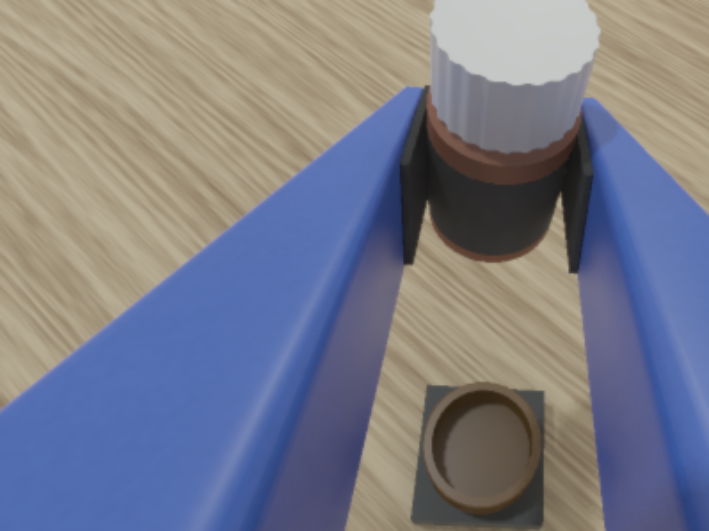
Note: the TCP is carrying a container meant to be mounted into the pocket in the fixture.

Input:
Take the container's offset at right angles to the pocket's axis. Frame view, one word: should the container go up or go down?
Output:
down
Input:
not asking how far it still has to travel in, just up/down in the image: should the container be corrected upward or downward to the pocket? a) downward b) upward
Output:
a
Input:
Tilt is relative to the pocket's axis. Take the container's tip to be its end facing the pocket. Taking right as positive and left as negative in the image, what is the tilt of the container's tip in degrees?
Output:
-3°
